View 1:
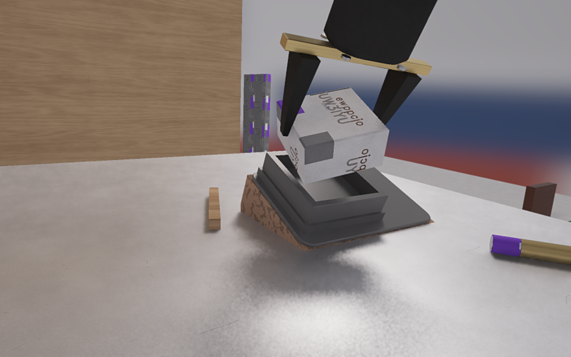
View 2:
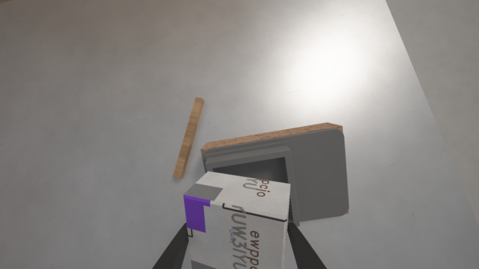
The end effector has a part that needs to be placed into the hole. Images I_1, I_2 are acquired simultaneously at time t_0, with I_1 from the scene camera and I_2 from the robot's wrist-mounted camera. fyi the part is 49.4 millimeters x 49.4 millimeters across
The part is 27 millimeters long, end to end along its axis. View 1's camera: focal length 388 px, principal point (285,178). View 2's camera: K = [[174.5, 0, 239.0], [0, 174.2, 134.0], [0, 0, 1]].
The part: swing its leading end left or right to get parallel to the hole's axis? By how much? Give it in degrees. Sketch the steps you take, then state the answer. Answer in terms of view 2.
Leading end at (246,212)
20 mm back along its center line: (235,237)
If it were straight, that would be at (247,236)
The difference has a component of 12.1 px left
At about 1.95 px/mm, that's 12.1 / 1.95 = 6.2 mm
Its rear end leans asin(6.2 / 20) = 18° that way, so its leading end points right
Final answer: left, 18 deg
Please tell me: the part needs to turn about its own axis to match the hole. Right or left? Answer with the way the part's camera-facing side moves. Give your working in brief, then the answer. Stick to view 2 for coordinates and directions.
Across its leading end, its midline runs from (212,204) to (286,220)
Matched to the hole, that would run from (213,209) to (285,214)
So it's rolled about 10° right
Final answer: left
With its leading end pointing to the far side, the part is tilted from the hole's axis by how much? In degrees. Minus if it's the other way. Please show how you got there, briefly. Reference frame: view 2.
Leading end at (246,212)
20 mm back along its center line: (235,237)
If it were straight, that would be at (247,236)
The difference has a component of 2.2 px to the far side
At about 1.72 px/mm, that's 2.2 / 1.72 = 1.3 mm
Its rear end leans asin(1.3 / 20) = 4° that way, so its leading end points to the near side
Final answer: -4
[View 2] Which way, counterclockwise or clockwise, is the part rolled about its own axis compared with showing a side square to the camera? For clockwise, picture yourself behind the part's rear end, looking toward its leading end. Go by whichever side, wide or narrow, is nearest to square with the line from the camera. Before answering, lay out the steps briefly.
Across its leading end, its midline runs from (212,204) to (286,220)
Square to the camera, that would run from (213,194) to (283,230)
So it's rolled about 19° counterclockwise
Final answer: counterclockwise
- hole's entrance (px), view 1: (326,173)
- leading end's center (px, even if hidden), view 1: (327,150)
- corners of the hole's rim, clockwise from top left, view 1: (275,155), (334,151), (379,192), (315,201)
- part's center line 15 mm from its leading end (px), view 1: (328,131)
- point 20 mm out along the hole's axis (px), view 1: (335,147)
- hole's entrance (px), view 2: (254,195)
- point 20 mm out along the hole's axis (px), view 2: (256,213)
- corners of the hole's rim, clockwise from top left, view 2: (212,168), (284,156), (293,222), (225,231)
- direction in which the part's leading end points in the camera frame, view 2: [0.32, -0.26, 0.91]
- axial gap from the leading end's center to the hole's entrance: 17.7 mm
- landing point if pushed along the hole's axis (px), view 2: (246,196)
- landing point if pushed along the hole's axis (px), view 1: (319,174)
